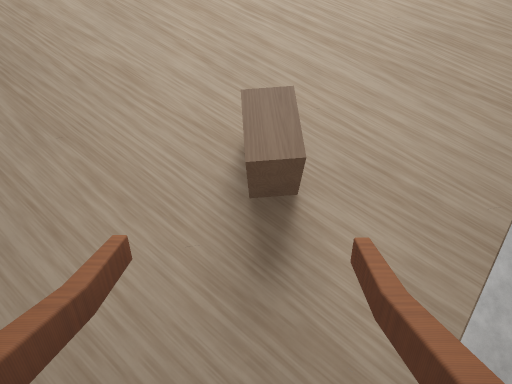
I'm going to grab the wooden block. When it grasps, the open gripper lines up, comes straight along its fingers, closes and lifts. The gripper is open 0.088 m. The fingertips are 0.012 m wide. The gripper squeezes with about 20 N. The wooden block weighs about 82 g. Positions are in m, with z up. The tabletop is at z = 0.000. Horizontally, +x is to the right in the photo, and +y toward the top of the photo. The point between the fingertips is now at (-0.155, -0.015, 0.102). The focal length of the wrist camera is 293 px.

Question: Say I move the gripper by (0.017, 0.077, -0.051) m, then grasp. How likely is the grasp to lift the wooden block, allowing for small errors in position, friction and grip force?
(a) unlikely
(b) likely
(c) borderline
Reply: b
